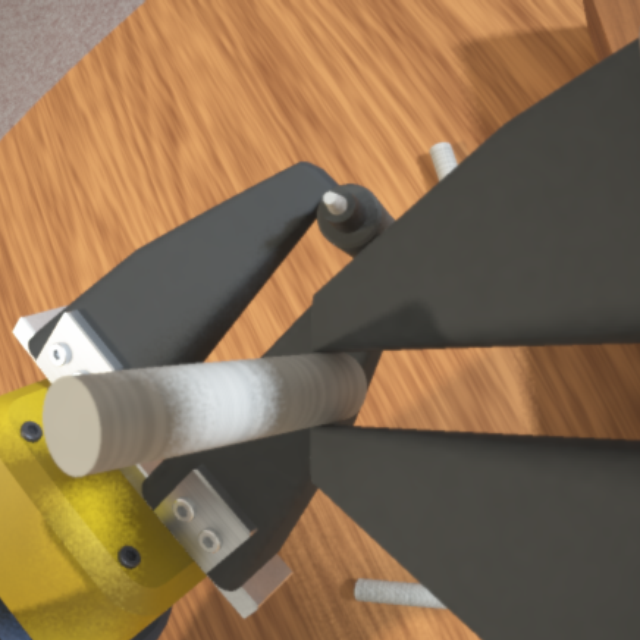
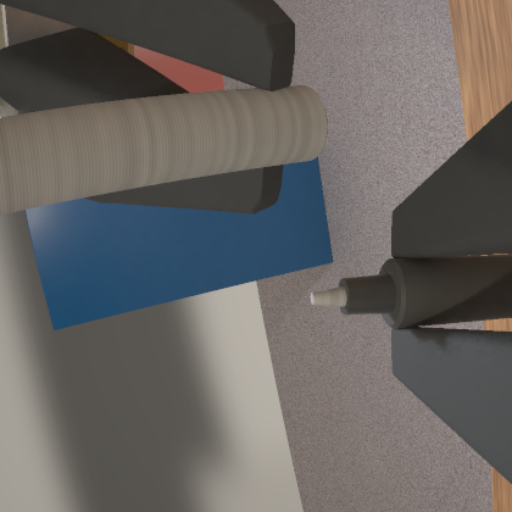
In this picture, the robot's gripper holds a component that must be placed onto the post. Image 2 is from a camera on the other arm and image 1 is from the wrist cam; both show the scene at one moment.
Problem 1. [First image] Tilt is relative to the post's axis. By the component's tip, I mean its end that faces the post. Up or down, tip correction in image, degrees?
Down 3.6°

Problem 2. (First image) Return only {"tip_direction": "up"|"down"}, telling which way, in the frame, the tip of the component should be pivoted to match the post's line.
{"tip_direction": "down"}

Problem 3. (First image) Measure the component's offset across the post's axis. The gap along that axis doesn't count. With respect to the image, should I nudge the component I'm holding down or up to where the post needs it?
up

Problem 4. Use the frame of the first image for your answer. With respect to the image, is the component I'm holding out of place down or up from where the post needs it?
down

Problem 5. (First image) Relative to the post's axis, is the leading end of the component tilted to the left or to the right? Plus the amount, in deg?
20.0 degrees right

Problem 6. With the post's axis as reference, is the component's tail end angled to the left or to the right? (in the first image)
Left

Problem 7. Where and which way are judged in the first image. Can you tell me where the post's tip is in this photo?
(329, 197)

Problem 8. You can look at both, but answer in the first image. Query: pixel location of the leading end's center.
(339, 385)

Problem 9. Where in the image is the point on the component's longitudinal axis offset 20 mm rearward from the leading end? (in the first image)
(247, 399)

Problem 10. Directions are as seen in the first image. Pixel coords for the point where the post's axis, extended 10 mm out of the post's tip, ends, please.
(311, 181)

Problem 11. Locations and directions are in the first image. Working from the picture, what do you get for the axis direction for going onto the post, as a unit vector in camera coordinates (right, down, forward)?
[0.33, -0.04, 0.94]

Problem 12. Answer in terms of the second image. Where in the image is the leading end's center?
(306, 123)

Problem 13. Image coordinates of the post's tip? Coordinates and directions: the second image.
(312, 298)

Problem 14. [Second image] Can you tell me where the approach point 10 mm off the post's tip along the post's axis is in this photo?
(248, 302)

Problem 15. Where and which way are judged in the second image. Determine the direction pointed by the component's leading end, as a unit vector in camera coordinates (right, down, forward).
[0.78, -0.24, 0.58]

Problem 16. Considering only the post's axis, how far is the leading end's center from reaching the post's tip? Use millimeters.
4.2 mm

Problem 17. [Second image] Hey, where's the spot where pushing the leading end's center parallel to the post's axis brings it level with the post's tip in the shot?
(337, 124)

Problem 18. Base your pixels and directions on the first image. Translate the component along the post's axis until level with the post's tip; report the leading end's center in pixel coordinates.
(345, 385)
